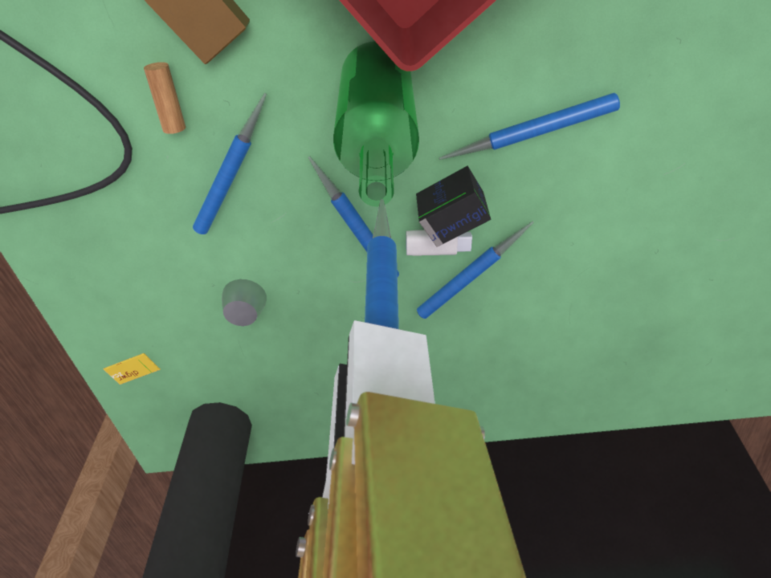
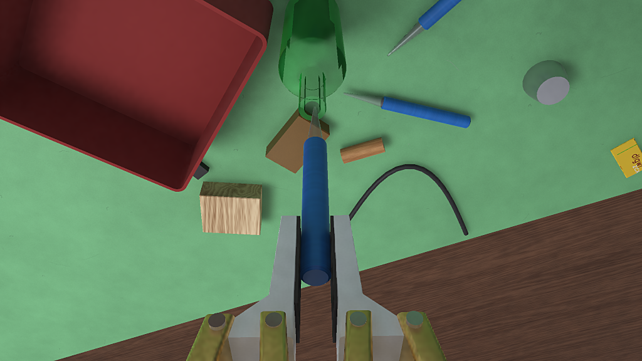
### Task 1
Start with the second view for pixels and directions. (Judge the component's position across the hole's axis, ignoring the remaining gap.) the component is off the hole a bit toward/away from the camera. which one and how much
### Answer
toward, 2.7 mm
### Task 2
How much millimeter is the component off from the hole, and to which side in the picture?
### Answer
1.4 mm to the right
